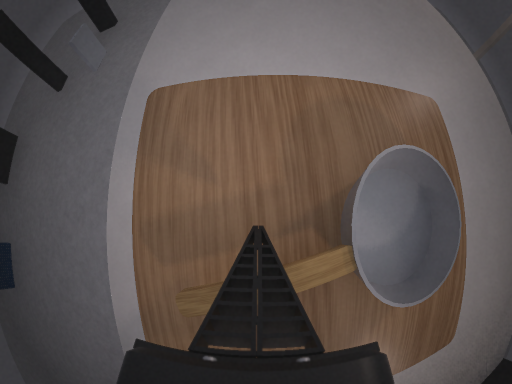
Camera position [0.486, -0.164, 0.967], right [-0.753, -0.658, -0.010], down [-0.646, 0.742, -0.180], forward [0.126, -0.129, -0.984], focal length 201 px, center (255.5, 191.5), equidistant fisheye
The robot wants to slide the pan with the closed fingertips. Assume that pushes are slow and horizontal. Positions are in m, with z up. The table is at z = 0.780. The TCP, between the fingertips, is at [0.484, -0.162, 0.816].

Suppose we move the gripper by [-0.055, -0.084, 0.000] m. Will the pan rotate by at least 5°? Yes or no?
Yes

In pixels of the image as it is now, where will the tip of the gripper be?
[371, 195]

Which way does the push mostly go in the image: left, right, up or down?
right

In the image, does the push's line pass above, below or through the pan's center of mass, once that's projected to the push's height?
Above it

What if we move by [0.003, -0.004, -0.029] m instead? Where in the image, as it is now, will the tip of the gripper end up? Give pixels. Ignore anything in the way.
[258, 225]

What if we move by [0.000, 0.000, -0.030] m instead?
[258, 231]
